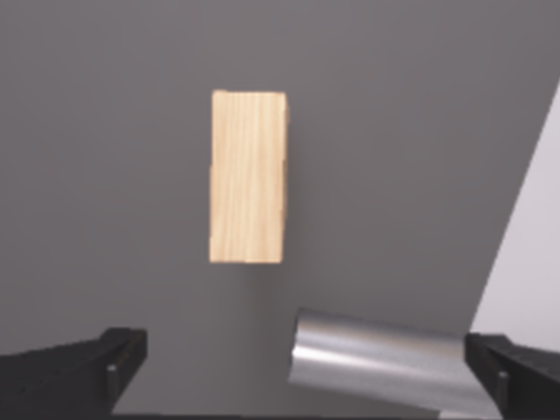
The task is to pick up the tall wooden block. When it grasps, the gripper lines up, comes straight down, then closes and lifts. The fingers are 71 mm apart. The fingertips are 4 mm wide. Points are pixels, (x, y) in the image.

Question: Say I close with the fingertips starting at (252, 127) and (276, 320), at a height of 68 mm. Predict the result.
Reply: A finger hits the tall wooden block on the way in.
